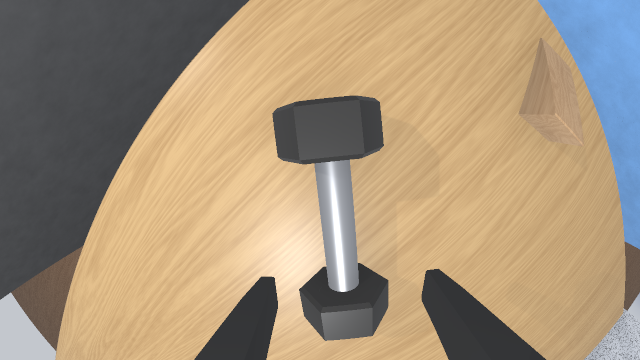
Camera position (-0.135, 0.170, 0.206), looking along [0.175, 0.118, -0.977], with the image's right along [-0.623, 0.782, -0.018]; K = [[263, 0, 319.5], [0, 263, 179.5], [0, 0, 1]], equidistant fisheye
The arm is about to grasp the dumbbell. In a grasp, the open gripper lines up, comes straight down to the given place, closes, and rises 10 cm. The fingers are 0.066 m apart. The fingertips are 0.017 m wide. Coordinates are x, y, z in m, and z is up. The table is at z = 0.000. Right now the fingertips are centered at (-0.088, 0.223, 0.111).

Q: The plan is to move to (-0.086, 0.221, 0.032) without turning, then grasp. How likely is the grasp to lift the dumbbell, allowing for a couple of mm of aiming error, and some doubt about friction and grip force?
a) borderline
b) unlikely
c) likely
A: a

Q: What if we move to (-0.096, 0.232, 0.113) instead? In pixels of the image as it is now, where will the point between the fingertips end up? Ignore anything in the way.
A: (380, 291)

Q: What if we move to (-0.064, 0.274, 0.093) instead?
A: (384, 337)

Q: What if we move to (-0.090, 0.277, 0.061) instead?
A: (405, 282)
